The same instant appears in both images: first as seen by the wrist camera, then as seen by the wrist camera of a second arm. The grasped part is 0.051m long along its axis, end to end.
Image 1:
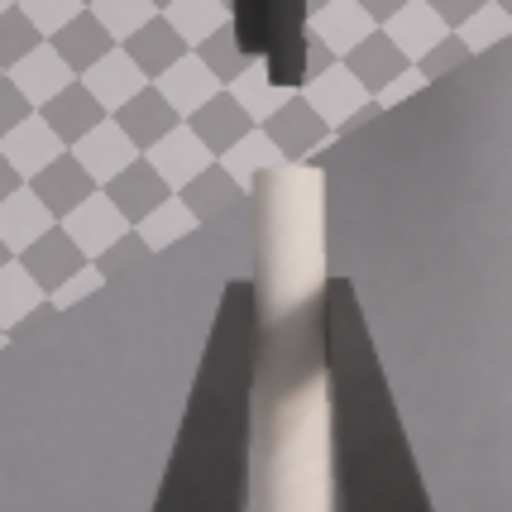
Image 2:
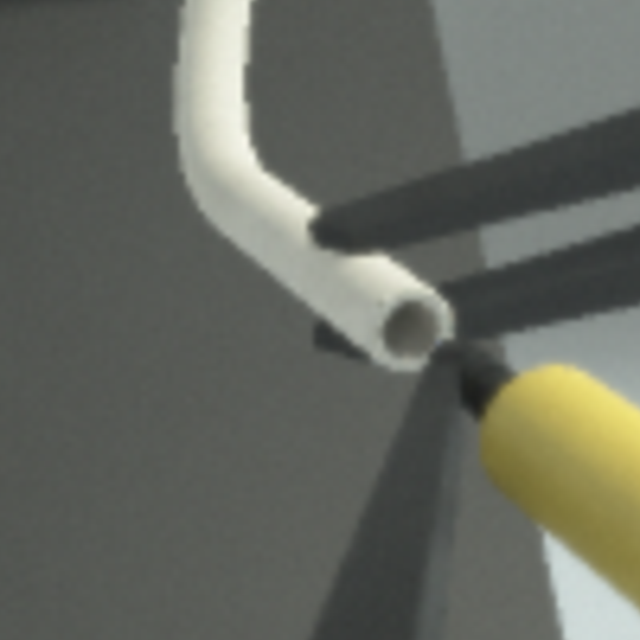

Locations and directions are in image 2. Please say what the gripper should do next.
It's lined up and straight, so slide it straight on.
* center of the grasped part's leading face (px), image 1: (287, 169)
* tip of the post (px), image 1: (286, 83)
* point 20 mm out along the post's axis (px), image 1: (288, 270)
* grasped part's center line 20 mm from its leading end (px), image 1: (289, 359)
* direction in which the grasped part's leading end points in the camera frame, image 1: [-0.02, -0.99, 0.15]
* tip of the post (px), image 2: (449, 360)
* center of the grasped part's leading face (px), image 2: (411, 330)
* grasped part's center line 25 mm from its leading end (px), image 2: (319, 260)
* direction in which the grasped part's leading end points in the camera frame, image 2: [0.47, 0.21, -0.86]
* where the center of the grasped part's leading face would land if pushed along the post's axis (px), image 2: (450, 360)
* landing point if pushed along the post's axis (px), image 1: (286, 83)
